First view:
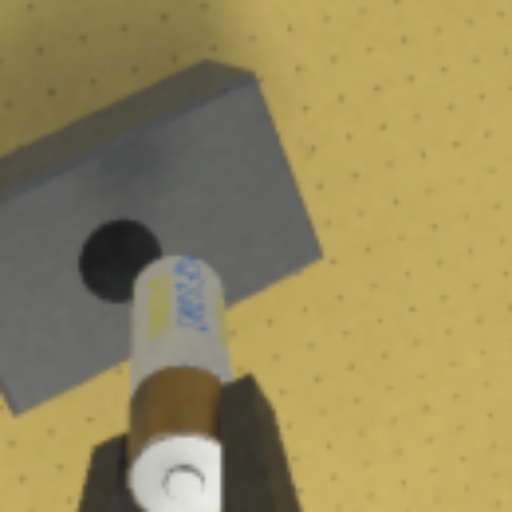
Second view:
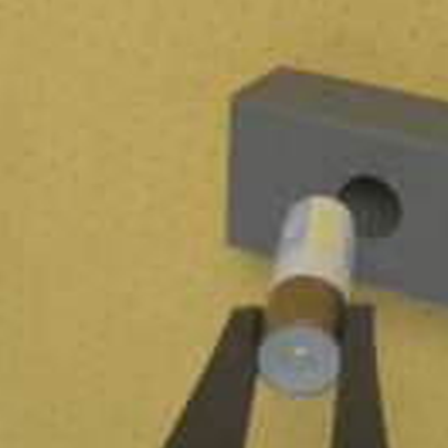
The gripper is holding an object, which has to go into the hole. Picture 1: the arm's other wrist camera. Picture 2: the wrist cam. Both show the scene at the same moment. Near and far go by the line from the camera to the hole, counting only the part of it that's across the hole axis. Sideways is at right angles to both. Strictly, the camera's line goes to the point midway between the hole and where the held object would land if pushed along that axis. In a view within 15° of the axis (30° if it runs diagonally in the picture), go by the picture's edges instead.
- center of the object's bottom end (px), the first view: (178, 294)
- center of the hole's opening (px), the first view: (121, 261)
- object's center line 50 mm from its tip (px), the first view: (184, 480)
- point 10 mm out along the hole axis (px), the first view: (137, 276)
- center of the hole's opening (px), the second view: (368, 207)
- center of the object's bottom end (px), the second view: (319, 228)
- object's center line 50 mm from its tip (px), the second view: (299, 360)
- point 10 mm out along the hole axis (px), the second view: (351, 226)
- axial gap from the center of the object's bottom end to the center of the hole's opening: 19 mm
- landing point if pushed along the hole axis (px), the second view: (355, 193)
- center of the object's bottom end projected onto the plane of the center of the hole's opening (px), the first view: (144, 264)

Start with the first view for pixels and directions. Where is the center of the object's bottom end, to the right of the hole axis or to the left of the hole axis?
right

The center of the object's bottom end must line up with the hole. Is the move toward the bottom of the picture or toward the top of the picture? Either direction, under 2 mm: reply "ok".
ok

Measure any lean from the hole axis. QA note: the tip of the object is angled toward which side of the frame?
Right

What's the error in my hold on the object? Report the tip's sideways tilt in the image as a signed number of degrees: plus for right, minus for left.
16.6°

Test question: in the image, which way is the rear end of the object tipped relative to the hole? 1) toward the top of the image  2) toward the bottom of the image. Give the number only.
2
